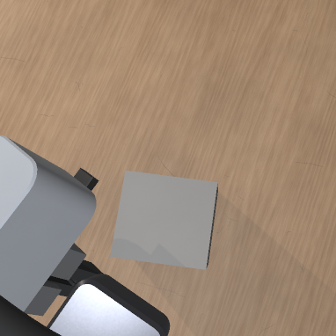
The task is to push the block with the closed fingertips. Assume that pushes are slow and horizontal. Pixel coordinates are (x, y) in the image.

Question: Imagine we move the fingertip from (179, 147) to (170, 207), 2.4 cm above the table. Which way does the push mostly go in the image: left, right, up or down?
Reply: down

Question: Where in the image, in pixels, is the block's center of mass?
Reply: (169, 220)

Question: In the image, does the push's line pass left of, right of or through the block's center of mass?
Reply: Through it

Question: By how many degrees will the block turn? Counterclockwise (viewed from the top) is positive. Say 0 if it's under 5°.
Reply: 0
